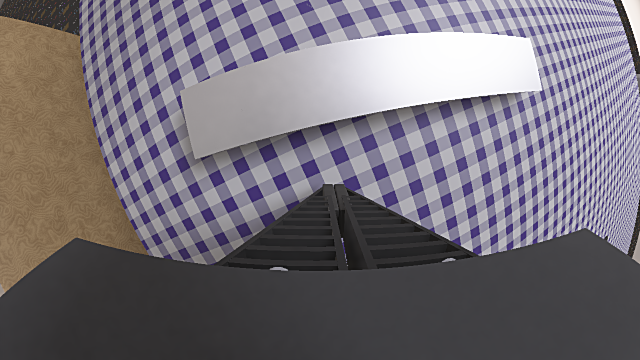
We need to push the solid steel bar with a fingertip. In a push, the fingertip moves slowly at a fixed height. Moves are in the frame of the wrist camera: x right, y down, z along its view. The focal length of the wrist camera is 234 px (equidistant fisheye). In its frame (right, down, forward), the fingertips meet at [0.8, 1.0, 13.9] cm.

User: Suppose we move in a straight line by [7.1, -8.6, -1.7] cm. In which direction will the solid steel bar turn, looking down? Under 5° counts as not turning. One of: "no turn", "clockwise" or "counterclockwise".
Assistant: counterclockwise
